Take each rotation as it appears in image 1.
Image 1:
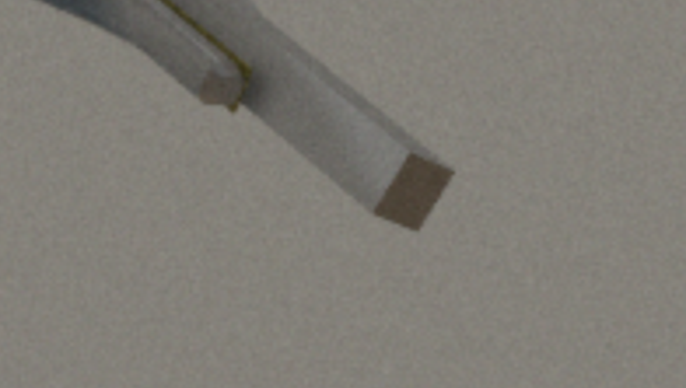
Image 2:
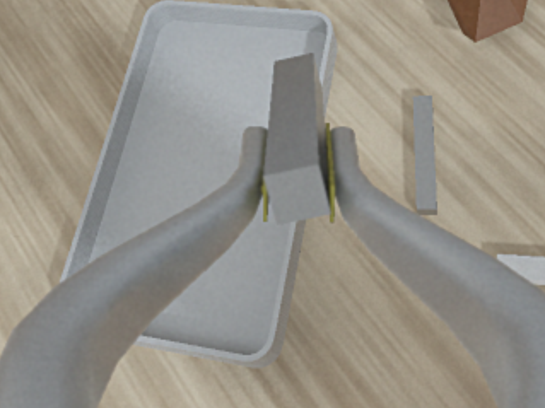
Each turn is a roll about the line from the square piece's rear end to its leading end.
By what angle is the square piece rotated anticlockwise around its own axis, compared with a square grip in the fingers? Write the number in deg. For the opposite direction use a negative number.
-13.5
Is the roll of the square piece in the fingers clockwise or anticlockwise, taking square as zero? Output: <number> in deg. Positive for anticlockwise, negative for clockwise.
-13.5
